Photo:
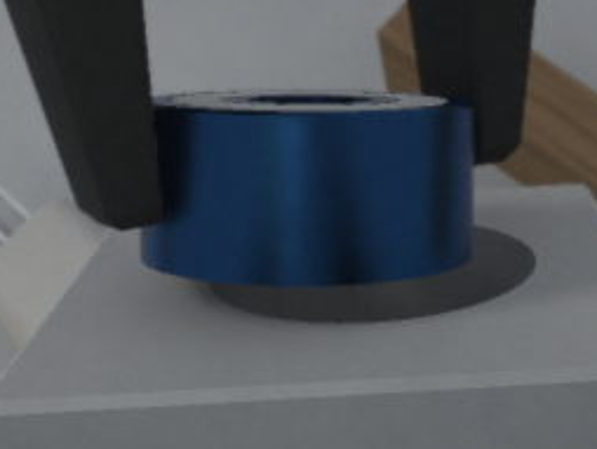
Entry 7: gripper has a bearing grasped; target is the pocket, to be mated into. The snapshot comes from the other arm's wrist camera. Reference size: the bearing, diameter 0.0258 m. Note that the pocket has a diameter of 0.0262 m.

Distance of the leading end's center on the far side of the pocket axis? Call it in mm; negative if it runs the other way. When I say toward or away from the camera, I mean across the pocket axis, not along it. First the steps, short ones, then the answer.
Leading end at (308, 252), pocket at (373, 265)
Gap along the axis ≈ 2.2 mm
Pushed straight in, it lands at (310, 279)
Its miss has a component of 9.6 px towards the camera
Scale that way ≈ 3.94 px/mm
Offset = 9.6 / 3.94 = 2.4 mm
Answer: -2.4
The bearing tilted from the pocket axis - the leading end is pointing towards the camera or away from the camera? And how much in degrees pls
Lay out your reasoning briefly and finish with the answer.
If it were straight, the bearing would be seen about 73° from end-on
It's seen about 80° from end-on
Its back end leans 80 - 73 = 7° away from the camera, so its leading end points towards the camera
Answer: Towards, 7°
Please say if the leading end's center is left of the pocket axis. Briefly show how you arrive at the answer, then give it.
Leading end at (308, 252), pocket at (373, 265)
Gap along the axis ≈ 2.2 mm
Pushed straight in, it lands at (310, 279)
Its miss has a component of 64.2 px left
Scale that way ≈ 12.63 px/mm
Offset = 64.2 / 12.63 = 5.1 mm
Answer: Yes
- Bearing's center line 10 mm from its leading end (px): (309, 124)
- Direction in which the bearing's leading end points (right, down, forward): [-0.01, 1.00, 0.01]
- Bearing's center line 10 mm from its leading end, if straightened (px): (300, 127)
